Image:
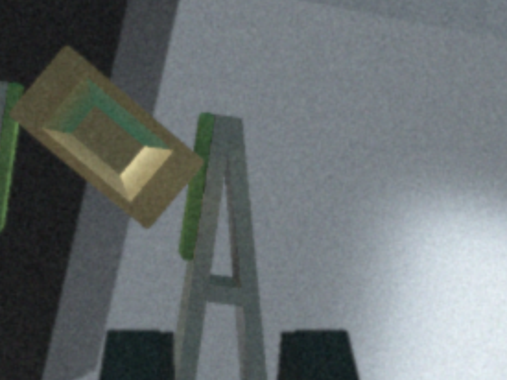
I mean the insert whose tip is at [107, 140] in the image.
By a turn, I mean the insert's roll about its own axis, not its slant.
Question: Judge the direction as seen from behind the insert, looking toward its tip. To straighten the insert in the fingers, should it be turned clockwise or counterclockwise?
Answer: Clockwise
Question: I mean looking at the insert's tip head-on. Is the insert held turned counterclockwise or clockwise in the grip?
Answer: Clockwise
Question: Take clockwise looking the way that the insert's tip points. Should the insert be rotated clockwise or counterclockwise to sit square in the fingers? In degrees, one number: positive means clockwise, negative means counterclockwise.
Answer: 32
